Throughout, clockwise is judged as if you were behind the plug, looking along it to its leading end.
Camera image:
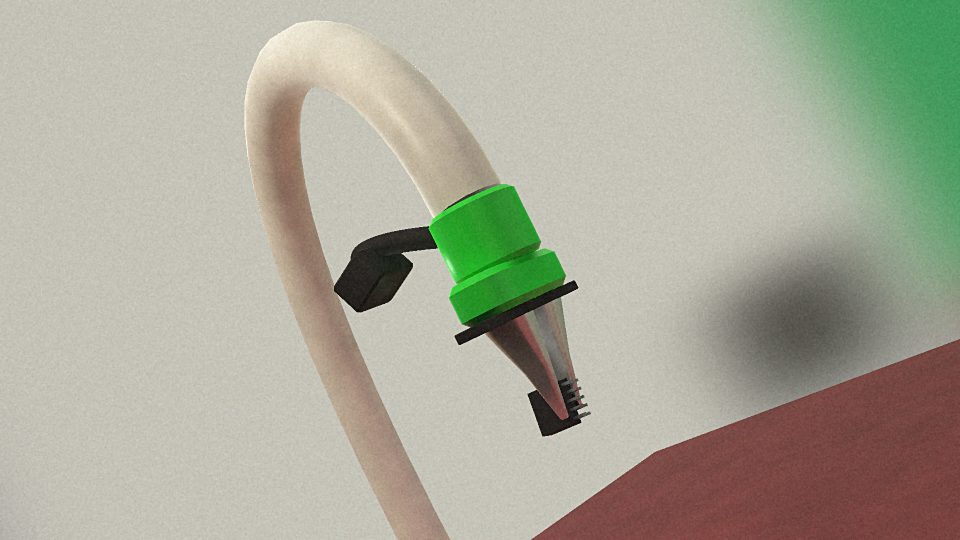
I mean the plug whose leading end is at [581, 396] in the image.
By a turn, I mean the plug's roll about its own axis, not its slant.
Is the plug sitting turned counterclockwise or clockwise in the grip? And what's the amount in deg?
Counterclockwise, 14 deg
